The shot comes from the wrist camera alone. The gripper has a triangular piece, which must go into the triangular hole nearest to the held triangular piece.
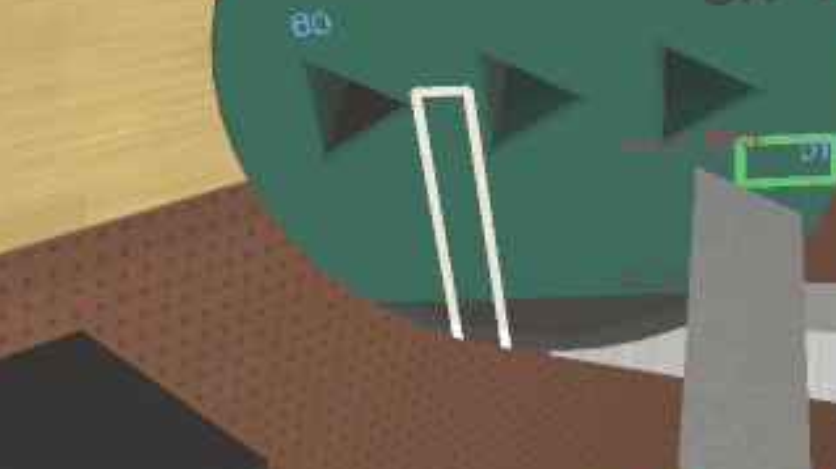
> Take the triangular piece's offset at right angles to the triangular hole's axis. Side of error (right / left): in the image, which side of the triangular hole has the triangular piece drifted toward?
Right

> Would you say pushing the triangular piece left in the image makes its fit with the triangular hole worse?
No

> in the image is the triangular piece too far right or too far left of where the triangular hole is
too far right

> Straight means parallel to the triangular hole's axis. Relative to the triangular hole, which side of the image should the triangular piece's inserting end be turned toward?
Left
